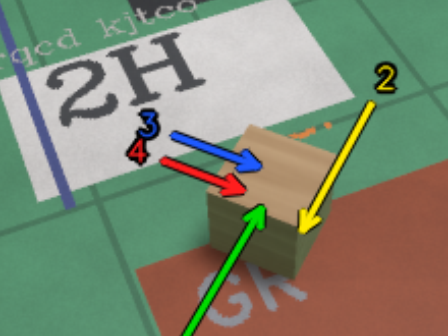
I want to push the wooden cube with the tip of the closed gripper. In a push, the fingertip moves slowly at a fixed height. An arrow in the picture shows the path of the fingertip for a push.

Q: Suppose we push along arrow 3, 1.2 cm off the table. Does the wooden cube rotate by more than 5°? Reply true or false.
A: true
